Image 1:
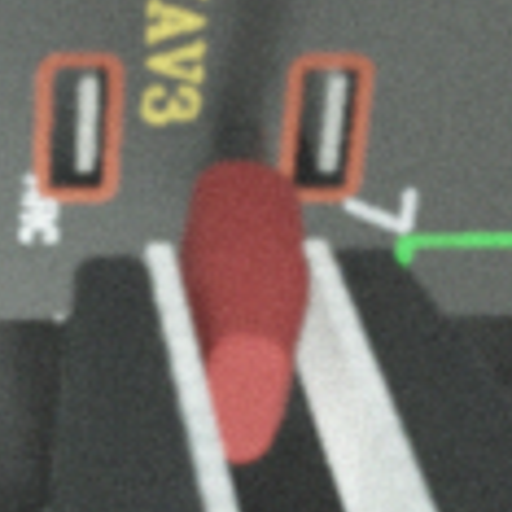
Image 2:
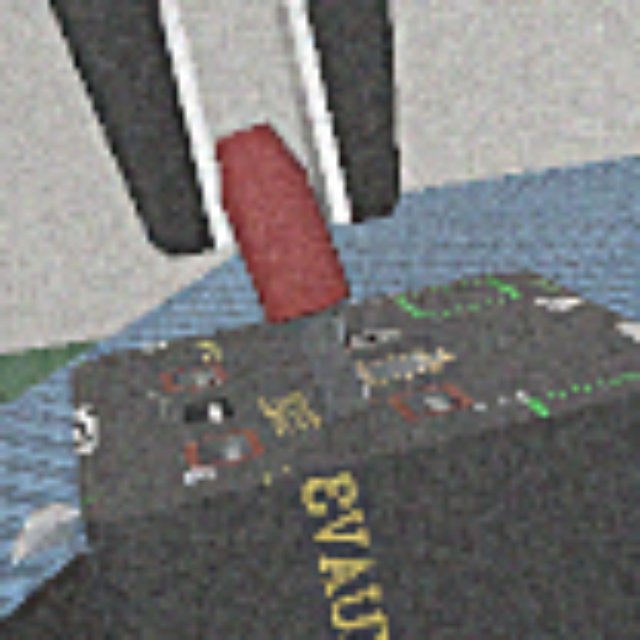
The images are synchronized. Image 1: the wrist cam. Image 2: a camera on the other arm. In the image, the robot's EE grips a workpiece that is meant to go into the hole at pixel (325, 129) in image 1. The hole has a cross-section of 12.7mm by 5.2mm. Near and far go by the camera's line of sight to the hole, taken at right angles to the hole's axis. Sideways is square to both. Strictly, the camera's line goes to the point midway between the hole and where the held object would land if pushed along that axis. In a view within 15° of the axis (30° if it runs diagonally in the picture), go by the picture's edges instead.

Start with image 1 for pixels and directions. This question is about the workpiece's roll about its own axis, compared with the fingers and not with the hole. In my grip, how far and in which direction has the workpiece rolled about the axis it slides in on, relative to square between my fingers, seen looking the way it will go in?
8° clockwise
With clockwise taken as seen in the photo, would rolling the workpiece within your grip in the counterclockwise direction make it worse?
No
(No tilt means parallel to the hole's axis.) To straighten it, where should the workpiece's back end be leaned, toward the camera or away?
It should be leaned away from the camera.
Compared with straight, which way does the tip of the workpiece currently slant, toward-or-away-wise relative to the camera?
Away from the camera
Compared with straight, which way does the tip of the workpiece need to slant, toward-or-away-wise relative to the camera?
Toward the camera
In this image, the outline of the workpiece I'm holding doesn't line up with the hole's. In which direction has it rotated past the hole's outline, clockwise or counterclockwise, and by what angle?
Clockwise, 6°.
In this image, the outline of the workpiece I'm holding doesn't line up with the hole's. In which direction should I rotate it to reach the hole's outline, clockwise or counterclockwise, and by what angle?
Counterclockwise, 6°.
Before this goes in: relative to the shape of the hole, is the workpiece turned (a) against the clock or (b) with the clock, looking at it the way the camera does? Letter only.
b
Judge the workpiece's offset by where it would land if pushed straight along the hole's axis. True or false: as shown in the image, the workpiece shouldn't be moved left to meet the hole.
True
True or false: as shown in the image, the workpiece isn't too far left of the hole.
False
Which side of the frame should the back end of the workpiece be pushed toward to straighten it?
Right
